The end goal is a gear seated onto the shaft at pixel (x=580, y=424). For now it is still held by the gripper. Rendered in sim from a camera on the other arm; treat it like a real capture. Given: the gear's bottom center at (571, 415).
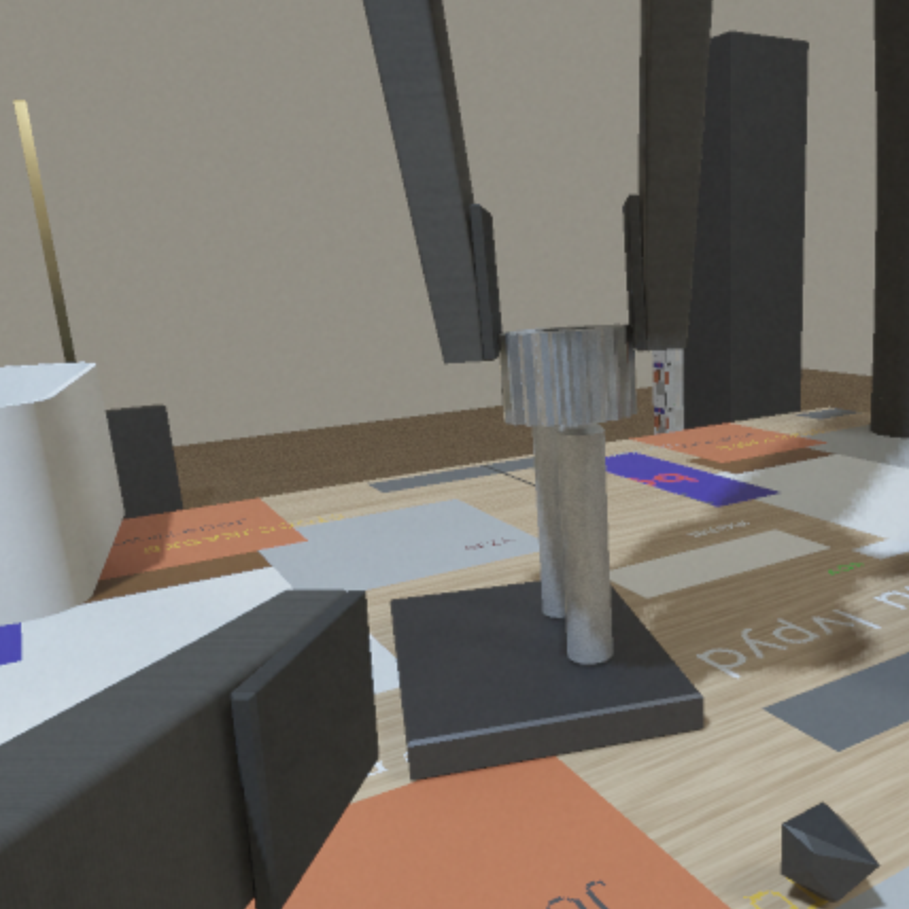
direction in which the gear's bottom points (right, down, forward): [0.06, 0.97, 0.24]
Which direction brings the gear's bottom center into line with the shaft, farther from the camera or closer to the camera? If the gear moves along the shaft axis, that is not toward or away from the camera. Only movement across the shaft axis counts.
farther
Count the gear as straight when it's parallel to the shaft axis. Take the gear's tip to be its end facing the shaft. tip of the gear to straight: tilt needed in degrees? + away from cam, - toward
+2°
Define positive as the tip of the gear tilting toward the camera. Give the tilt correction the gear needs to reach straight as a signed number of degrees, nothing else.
-2
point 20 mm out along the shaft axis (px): (576, 345)
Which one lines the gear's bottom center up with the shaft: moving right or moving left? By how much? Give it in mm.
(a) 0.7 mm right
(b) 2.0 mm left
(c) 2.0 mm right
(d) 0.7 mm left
c
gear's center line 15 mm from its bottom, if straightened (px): (568, 348)
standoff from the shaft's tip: 6.8 mm
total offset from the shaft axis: 26.3 mm
